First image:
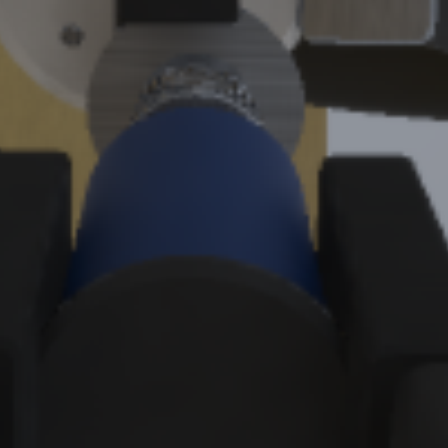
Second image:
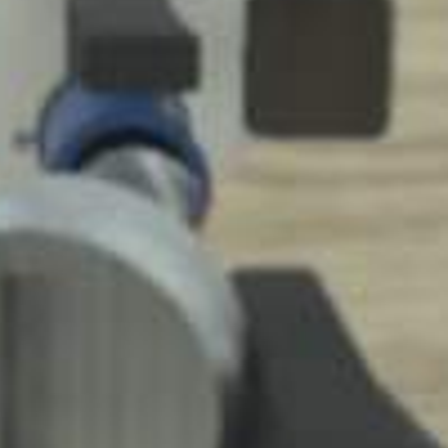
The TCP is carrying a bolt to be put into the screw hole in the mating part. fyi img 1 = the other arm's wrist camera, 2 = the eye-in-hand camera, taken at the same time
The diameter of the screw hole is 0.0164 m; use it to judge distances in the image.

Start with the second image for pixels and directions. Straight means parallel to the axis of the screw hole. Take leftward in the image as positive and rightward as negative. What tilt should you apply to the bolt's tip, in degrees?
10°
